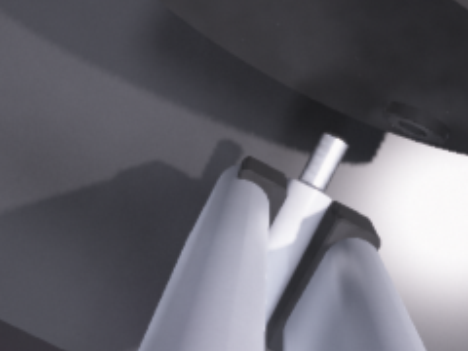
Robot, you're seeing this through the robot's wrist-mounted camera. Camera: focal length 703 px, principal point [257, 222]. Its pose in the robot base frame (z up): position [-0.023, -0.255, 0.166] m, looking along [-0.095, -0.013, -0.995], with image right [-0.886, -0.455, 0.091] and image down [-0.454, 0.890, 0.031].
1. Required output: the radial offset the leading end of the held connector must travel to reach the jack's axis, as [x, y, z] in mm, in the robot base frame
[-12.0, 0.0, 0.5]
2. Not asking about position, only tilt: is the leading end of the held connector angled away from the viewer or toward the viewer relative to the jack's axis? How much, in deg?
0.8° toward
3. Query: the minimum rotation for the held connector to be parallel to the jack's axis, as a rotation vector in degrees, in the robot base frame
[1, 0, 0]
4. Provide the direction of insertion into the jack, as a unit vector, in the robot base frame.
[0.00, -1.00, 0.00]
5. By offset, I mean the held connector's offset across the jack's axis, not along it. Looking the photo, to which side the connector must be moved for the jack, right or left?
Right
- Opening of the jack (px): [412, 128]
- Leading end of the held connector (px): [337, 136]
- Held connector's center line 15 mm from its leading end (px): [299, 208]
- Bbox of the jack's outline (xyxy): [398, 121, 427, 136]
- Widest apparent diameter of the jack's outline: 32 px
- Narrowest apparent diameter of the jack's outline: 7 px
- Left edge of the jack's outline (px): [398, 121]
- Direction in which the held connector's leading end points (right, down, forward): [0.46, -0.89, 0.00]
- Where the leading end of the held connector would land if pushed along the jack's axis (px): [356, 98]
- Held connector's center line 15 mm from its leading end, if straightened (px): [300, 208]
